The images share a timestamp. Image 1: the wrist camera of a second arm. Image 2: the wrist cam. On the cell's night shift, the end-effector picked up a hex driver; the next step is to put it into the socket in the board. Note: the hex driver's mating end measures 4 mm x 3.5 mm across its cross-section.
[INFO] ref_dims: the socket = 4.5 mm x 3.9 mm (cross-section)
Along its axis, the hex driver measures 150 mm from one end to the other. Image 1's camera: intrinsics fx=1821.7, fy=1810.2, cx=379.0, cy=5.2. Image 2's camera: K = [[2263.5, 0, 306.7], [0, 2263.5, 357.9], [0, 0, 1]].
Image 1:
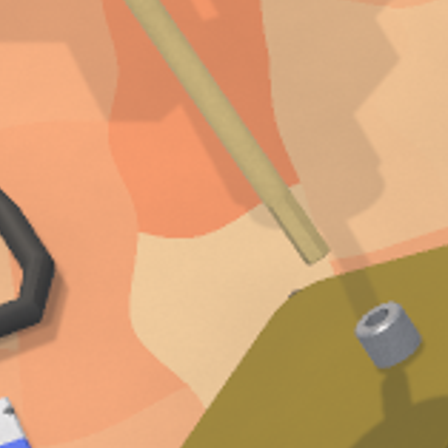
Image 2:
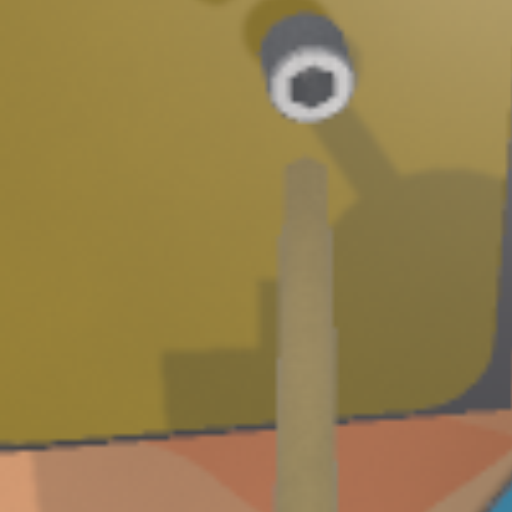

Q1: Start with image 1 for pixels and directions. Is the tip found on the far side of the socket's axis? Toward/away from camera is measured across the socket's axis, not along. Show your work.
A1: Image 1: tip at (319, 258), socket at (376, 318)
Image 2: tip at (306, 175), socket at (312, 87)
Let g be the gap along the axis, d the offset away from image 1's camera, and s the offset to the right in image 1
s ≈ -2.1 mm
In image 1 it looks 11.2 mm out along the axis: 0.92 g + 0.4 d = 11.2
In image 2 it looks 6.8 mm out along the axis: 0.55 g - 0.73 d - 0.4 s = 6.8
Solving: g = 11.8 mm, d = 0.8 mm
=> Yes

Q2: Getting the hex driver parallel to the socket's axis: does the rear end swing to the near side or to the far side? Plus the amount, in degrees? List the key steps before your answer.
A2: If it were straight, the hex driver would be seen about 69° from end-on
It's seen about 80° from end-on
Its rear end leans 80 - 69 = 11° to the far side, so its tip points to the near side
=> Near side, 11 degrees

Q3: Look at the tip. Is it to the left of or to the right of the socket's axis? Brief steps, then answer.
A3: Tip at (319, 258), socket at (376, 318)
Gap along the axis ≈ 11.9 mm
Pushed straight in, it lands at (362, 324)
Its miss has a component of 15.5 px left
Scale that way ≈ 7.2 px/mm
Offset = 15.5 / 7.2 = 2.2 mm
=> Left

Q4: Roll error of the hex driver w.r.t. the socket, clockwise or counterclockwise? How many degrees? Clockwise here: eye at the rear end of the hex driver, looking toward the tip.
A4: Unclear from this view: probably between 8 degrees clockwise and 21 degrees counterclockwise. A closer look or another angle would help.

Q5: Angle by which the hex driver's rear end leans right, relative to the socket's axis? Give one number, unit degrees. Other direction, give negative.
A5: -1
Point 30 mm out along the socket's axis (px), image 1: (264, 146)
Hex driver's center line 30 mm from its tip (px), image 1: (196, 79)
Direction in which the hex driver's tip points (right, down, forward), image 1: [0.55, 0.83, 0.08]
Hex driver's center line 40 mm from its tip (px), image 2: (306, 457)
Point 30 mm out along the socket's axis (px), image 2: (368, 302)
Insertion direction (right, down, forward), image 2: [-0.14, -0.63, 0.77]
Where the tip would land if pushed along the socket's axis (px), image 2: (286, 96)

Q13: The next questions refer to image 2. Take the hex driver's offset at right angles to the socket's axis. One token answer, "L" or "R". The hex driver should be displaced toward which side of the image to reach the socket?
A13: R

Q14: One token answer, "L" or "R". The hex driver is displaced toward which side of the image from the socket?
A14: L
